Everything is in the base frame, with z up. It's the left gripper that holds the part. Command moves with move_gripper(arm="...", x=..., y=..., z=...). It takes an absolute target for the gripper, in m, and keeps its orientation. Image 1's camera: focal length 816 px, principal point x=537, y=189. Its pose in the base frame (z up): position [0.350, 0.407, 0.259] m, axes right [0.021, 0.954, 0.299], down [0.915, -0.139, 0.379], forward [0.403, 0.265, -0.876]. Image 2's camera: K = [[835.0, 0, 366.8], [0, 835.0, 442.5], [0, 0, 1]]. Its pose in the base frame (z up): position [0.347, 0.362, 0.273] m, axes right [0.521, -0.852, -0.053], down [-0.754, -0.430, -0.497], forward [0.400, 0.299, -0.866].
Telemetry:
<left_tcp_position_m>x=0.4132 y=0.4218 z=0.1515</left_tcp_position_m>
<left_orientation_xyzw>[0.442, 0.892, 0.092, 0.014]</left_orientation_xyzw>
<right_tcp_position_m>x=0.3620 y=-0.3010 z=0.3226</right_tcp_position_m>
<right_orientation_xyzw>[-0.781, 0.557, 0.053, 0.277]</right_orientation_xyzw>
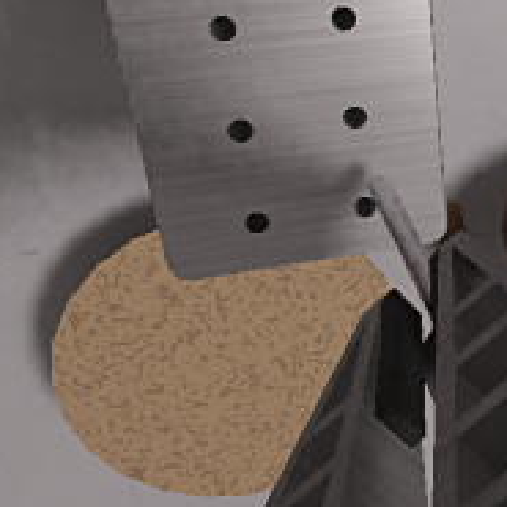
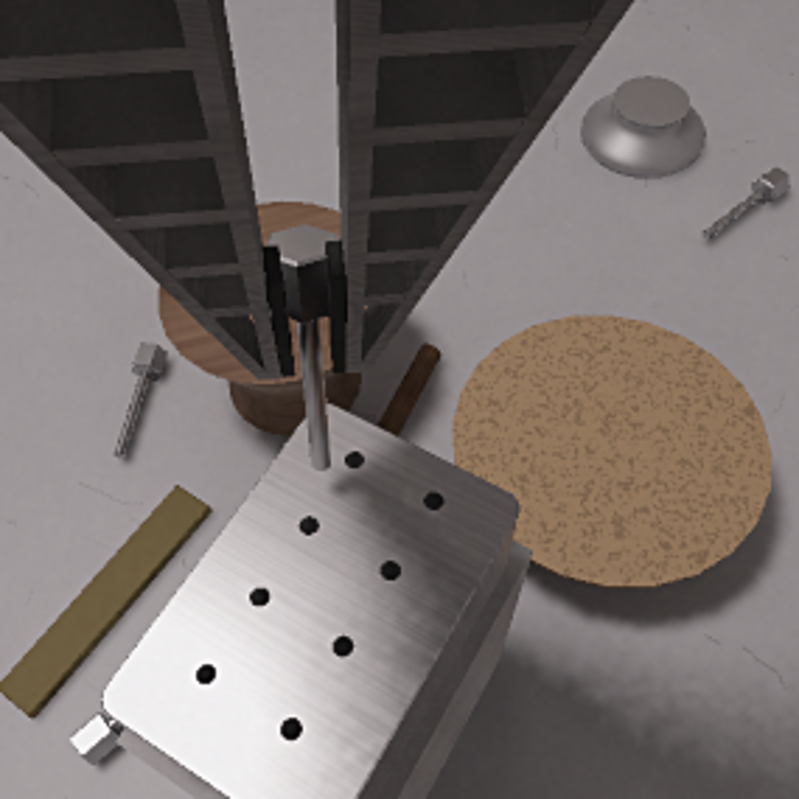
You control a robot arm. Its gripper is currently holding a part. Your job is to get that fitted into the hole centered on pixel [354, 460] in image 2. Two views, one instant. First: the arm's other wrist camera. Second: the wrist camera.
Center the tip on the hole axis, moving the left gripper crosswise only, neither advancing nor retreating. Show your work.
Now at x=0.4132 y=0.4218 z=0.1515
Move by x=0.0080 y=-0.0023 z=0.0000
x: 0.4132 + 0.0080 = 0.4212
y: 0.4218 - 0.0023 = 0.4195
z: 0.1515 + 0.0000 = 0.1515
Final answer: move_gripper(arm="left", x=0.4212, y=0.4195, z=0.1515)
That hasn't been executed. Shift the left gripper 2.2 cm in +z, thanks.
move_gripper(arm="left", x=0.4132, y=0.4218, z=0.1735)
